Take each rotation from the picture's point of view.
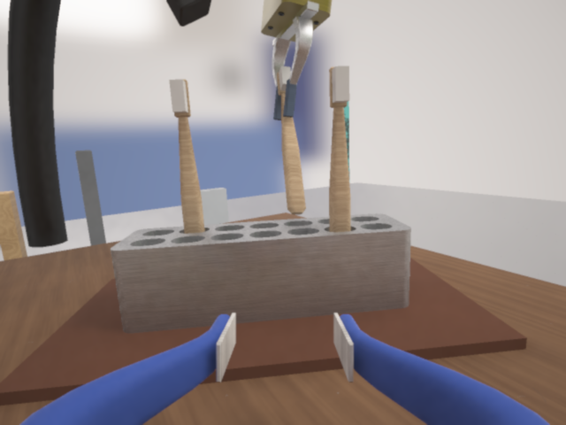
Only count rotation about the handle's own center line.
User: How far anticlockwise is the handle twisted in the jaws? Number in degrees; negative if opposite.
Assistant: +2
